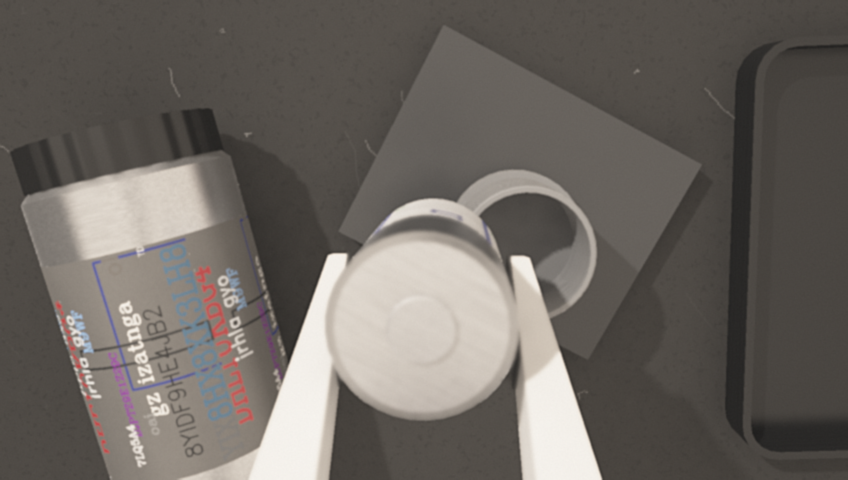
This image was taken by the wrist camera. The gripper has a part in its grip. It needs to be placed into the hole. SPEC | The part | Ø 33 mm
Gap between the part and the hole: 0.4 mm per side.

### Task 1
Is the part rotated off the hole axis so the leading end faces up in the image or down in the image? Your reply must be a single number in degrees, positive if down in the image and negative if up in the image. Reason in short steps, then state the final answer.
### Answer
Leading end at [433, 264]
50 mm back along its center line: [424, 312]
If it were straight, that would be at [434, 317]
The difference has a component of 4.7 px up in the image
At about 5.28 px/mm, that's 4.7 / 5.28 = 0.9 mm
Its rear end leans asin(0.9 / 50) = 1° that way, so its leading end points down in the image
=> 1
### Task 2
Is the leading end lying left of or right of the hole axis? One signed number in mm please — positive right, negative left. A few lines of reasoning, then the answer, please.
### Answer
Leading end at [433, 264], hole at [527, 255]
Gap along the axis ≈ 10.8 mm
Pushed straight in, it lands at [433, 256]
Its miss has a component of 93.9 px left
Scale that way ≈ 3.77 px/mm
Offset = 93.9 / 3.77 = 24.9 mm
=> -24.9
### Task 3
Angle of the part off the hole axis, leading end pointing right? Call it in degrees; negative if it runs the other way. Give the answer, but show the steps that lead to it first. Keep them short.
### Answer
Leading end at [433, 264]
50 mm back along its center line: [424, 312]
If it were straight, that would be at [434, 317]
The difference has a component of 10.3 px left
At about 5.44 px/mm, that's 10.3 / 5.44 = 1.9 mm
Its rear end leans asin(1.9 / 50) = 2° that way, so its leading end points right
=> 2
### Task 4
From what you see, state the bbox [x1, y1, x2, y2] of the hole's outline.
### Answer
[464, 192, 590, 316]
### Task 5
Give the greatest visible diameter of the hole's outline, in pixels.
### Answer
128 px
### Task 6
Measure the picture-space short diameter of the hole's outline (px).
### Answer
123 px
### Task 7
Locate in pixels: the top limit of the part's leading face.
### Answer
[433, 198]
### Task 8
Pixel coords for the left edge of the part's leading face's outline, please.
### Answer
[368, 263]
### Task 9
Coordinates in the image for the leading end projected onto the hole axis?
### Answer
[532, 263]
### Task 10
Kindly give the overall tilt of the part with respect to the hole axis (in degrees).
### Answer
2°
